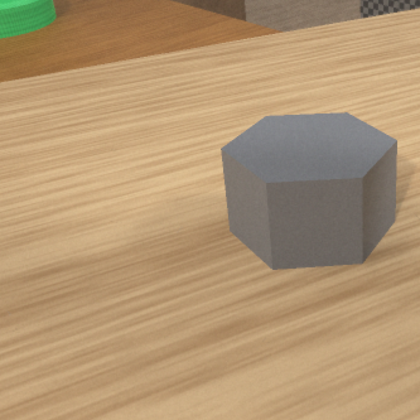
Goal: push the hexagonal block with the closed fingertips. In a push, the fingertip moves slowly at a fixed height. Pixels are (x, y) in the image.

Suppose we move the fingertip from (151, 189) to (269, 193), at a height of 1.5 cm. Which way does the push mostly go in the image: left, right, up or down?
right

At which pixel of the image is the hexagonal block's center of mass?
(312, 186)

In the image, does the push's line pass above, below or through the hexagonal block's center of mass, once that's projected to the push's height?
Through it

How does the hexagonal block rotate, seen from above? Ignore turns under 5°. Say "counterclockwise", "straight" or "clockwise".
straight
